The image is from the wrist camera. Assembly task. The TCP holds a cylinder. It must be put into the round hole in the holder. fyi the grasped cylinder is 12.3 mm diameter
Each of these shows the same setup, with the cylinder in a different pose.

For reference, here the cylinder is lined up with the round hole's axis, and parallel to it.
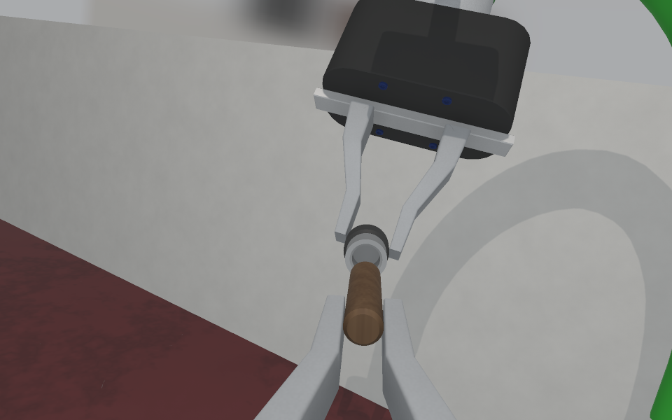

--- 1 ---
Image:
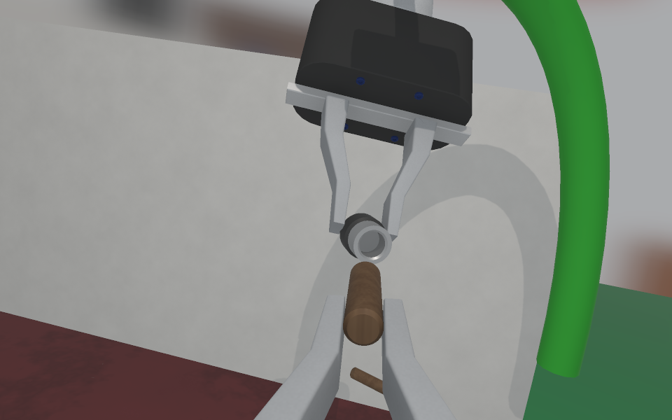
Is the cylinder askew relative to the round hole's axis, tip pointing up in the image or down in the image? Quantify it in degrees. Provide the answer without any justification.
up, 0.4 degrees

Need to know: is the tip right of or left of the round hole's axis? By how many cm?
left, 1.16 cm

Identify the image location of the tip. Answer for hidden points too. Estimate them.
(365, 274)

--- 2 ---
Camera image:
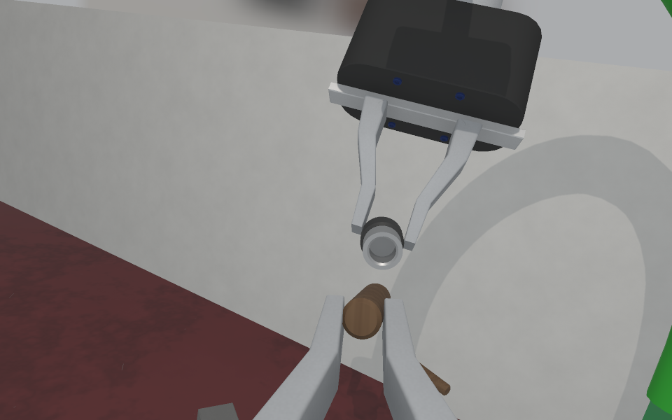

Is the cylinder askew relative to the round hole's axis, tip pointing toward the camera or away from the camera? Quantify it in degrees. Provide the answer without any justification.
away, 18.7 degrees

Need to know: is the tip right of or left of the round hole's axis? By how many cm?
left, 0.39 cm

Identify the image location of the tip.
(375, 298)

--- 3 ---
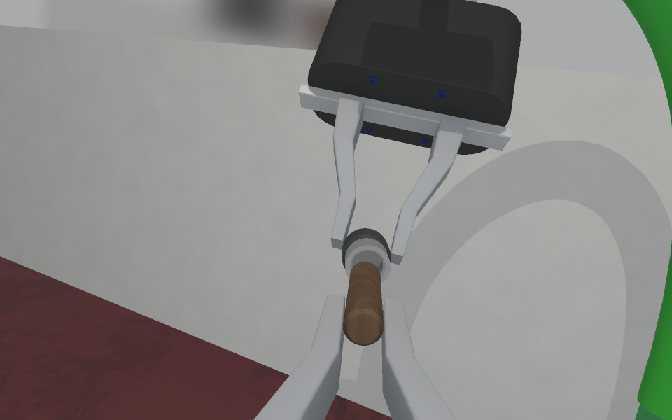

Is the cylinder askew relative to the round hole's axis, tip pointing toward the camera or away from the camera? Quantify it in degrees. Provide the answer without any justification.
away, 0.7 degrees

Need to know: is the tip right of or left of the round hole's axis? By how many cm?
left, 0.16 cm

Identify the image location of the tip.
(365, 274)

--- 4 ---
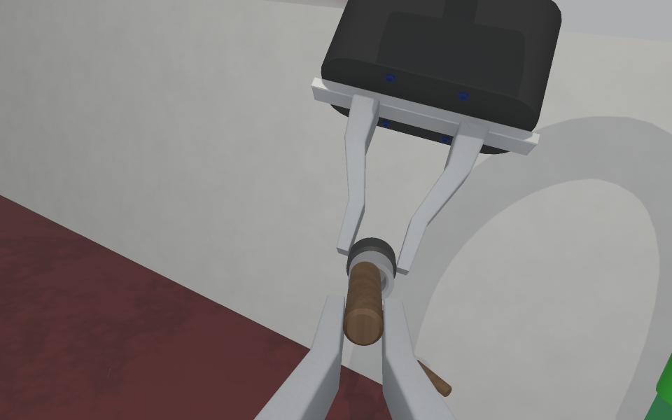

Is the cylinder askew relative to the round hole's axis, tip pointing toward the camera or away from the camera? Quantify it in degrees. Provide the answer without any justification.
away, 6.4 degrees

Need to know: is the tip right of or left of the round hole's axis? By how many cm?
left, 0.24 cm

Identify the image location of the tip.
(365, 274)

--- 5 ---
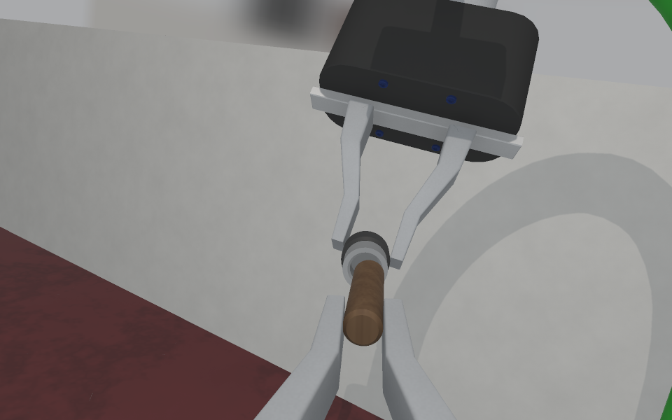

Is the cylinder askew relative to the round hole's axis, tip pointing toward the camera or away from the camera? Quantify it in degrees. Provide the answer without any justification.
toward, 1.8 degrees

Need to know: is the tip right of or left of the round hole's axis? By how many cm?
right, 0.17 cm

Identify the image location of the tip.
(369, 273)

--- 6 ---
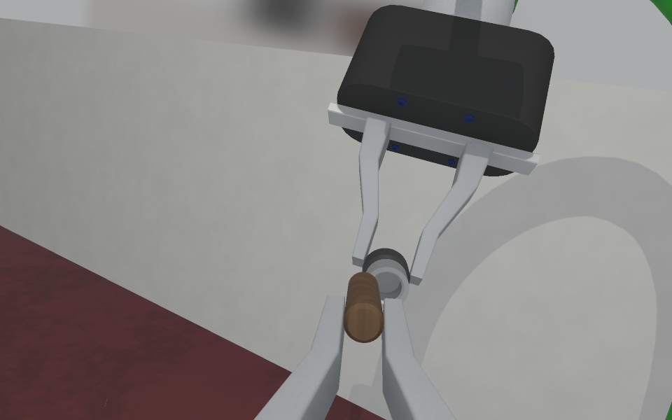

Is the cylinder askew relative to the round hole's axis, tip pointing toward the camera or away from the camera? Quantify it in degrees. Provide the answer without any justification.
away, 7.8 degrees

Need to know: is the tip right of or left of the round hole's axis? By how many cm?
left, 0.98 cm

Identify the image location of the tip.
(363, 285)
